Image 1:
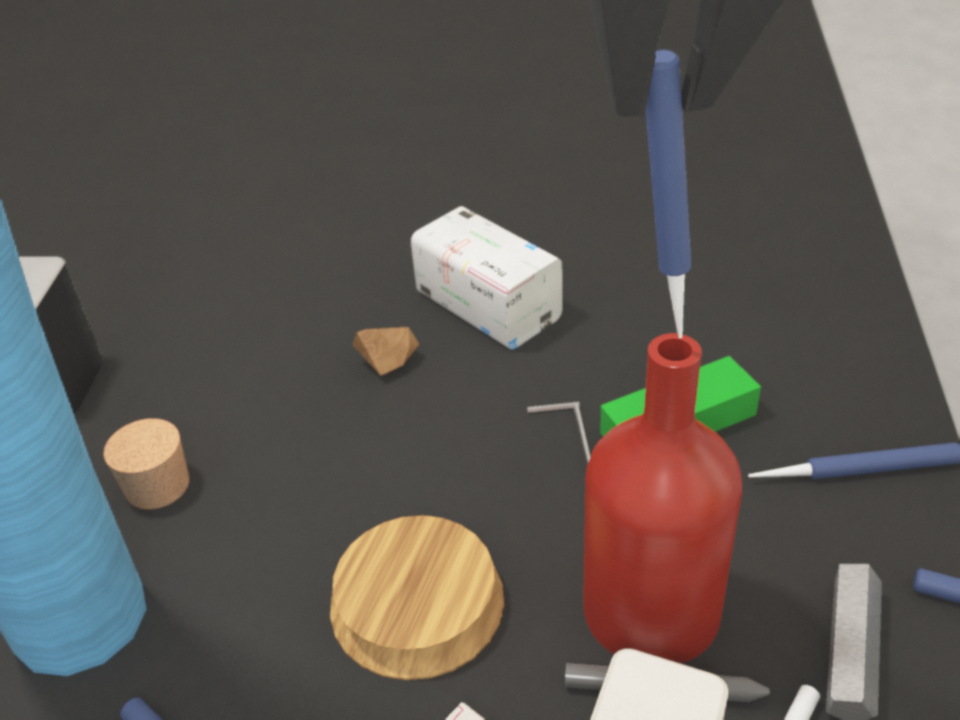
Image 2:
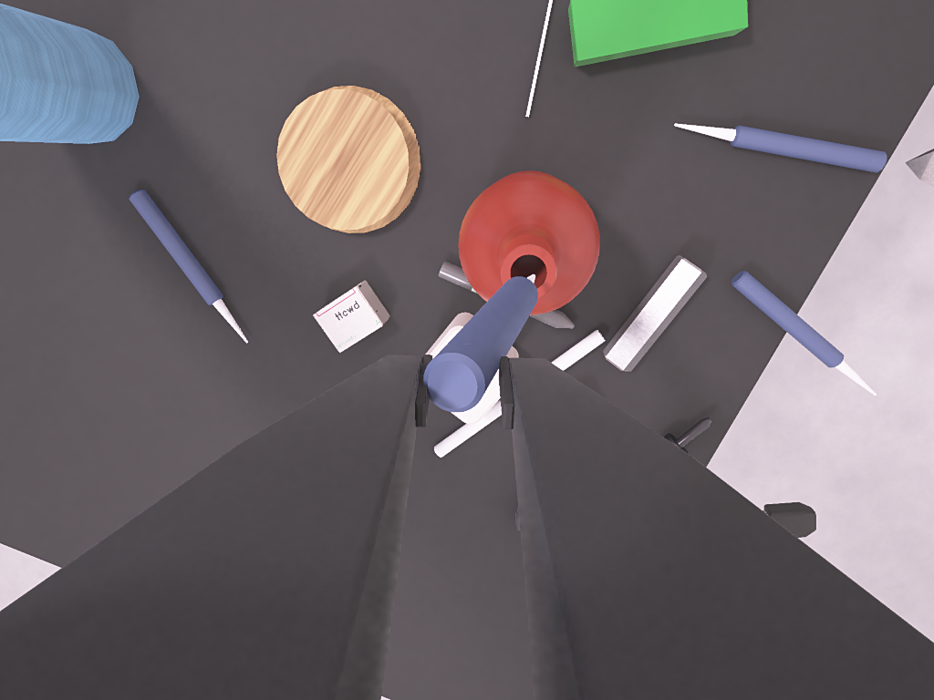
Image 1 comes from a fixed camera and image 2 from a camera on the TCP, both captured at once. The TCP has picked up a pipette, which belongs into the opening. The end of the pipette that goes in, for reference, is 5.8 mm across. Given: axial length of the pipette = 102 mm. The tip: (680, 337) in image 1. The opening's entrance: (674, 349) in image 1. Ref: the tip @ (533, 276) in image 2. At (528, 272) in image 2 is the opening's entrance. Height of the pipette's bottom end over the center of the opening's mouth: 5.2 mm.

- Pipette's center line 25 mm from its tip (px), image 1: (676, 279)
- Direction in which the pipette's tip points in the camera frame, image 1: [0.18, 0.72, 0.67]
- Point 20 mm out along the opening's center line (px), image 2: (528, 284)
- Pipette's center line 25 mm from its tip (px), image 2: (522, 291)
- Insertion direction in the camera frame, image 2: [0.10, -0.29, 0.95]
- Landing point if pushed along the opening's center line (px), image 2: (533, 273)
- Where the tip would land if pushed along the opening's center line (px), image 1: (679, 348)
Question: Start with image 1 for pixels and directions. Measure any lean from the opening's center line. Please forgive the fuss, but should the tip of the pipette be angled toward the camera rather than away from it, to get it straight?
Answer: Yes
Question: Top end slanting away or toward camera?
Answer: toward
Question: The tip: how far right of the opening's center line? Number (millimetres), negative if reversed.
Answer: 1.4
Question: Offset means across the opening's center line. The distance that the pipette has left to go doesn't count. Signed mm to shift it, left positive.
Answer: 1.4 mm
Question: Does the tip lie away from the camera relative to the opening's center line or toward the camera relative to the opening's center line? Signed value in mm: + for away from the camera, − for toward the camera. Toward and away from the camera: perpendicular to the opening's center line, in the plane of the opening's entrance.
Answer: 0.6
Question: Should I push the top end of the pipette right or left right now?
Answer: Right
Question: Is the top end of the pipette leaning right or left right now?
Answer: Left
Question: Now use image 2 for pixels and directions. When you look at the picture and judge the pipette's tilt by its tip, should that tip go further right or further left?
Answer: The tip should go further left.
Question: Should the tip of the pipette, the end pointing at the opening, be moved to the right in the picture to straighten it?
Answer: No
